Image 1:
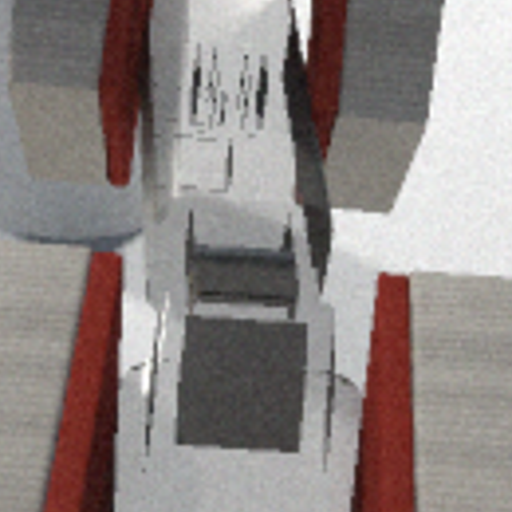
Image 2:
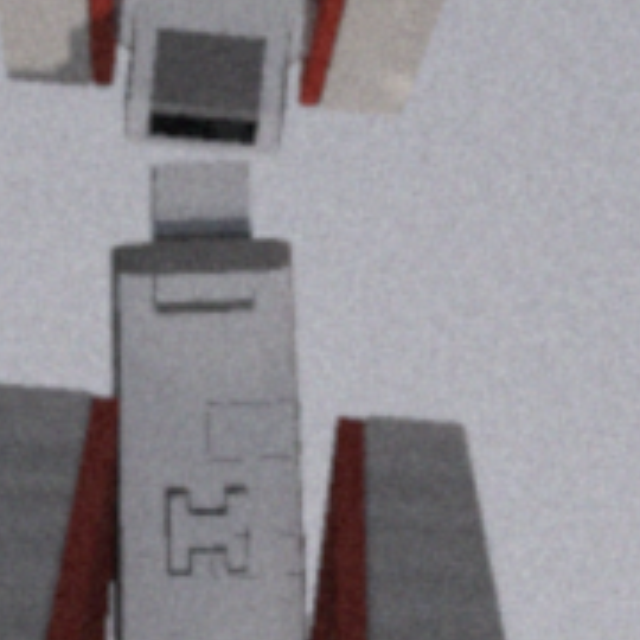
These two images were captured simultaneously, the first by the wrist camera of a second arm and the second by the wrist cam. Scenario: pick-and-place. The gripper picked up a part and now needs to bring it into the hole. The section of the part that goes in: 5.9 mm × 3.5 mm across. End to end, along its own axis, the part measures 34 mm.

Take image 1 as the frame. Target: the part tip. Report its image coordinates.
(245, 318)
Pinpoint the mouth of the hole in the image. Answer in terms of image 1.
(244, 349)
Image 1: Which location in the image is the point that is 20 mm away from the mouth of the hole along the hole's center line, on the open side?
(261, 141)
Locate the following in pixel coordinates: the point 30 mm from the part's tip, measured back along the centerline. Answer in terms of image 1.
(218, 56)
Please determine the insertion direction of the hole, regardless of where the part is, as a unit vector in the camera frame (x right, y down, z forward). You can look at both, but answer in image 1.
[-0.01, 0.47, -0.88]
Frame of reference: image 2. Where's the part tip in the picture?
(200, 169)
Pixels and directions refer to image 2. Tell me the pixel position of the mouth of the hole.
(202, 128)
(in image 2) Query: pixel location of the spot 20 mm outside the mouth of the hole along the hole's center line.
(171, 452)
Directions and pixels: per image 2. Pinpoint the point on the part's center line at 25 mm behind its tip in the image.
(210, 593)
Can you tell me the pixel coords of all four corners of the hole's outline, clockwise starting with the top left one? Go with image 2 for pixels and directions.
(148, 110), (259, 121), (255, 146), (147, 136)
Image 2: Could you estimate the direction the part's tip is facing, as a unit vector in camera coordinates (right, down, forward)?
[-0.04, -0.94, 0.33]
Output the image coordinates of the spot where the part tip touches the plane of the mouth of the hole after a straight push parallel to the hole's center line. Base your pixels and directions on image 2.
(204, 129)
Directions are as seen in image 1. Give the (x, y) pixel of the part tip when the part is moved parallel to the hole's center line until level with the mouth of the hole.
(242, 349)
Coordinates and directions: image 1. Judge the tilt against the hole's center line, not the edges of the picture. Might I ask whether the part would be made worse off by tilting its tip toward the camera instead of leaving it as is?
Yes
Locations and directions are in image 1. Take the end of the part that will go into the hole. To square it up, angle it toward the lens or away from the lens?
Away from the lens
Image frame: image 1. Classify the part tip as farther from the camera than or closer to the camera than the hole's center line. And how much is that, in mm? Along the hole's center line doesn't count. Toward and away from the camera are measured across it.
0 mm
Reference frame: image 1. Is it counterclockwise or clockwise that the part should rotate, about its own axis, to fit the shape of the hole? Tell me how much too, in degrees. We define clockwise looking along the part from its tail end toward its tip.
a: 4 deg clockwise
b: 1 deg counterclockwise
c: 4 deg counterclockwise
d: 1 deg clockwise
a
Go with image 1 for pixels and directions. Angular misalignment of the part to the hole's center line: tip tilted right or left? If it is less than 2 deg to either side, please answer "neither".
Right
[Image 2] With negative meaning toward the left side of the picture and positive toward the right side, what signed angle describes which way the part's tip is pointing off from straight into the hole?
-7°
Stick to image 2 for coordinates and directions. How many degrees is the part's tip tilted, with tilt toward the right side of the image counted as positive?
-7°
